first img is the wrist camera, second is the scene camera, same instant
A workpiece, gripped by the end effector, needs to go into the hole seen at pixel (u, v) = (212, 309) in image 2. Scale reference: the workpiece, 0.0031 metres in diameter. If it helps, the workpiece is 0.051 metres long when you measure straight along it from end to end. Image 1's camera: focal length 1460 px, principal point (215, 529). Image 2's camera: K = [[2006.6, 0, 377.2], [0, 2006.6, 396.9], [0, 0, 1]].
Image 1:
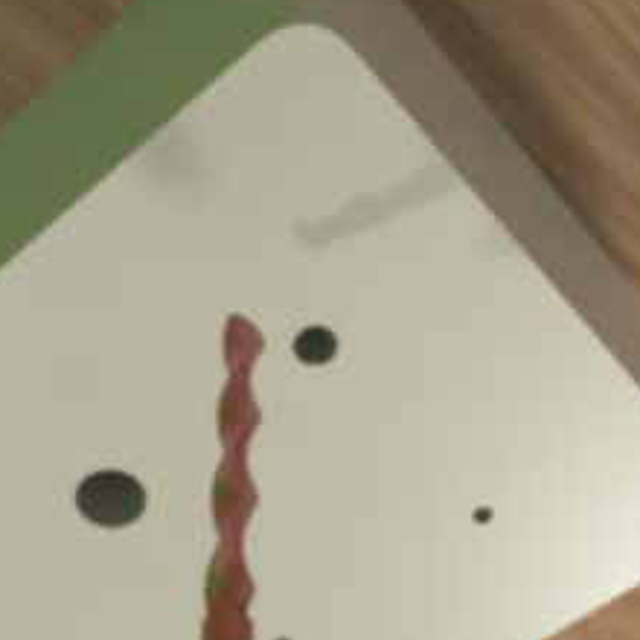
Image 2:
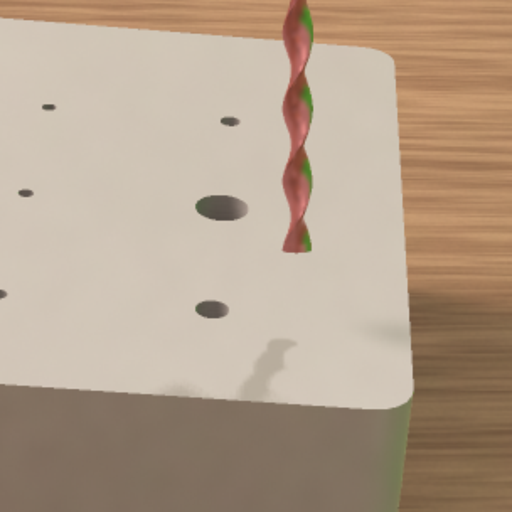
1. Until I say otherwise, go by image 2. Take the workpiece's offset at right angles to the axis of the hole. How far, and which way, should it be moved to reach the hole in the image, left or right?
8.5 mm left
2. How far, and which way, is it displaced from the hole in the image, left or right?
8.5 mm right
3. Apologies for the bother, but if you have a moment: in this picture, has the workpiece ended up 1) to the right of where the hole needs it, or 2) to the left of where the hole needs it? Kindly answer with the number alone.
1
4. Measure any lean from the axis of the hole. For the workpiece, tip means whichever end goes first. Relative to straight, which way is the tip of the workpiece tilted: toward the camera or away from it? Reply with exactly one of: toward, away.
toward
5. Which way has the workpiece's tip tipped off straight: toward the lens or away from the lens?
Toward the lens, by 7°.
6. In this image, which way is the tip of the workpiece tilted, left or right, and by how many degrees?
Right, 4 degrees
